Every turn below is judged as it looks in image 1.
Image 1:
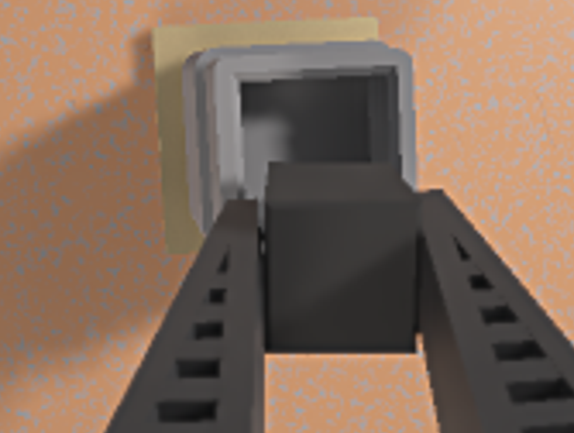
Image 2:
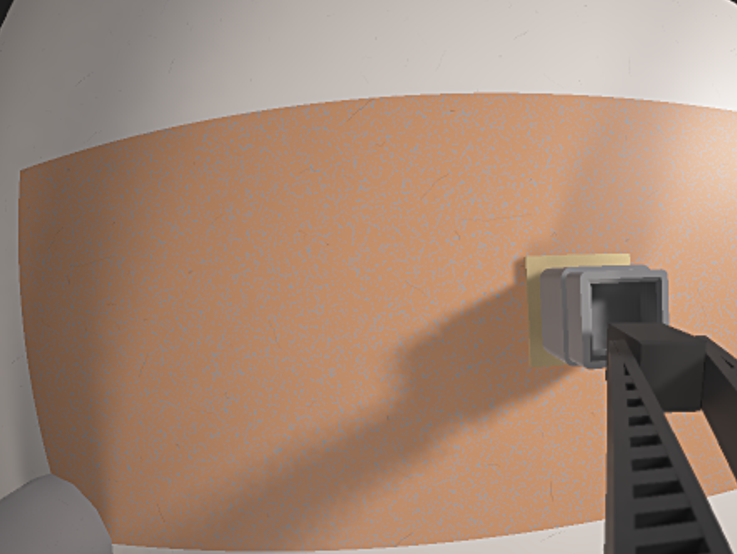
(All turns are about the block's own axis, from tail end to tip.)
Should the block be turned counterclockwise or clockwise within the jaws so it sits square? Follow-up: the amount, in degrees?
counterclockwise, 3°
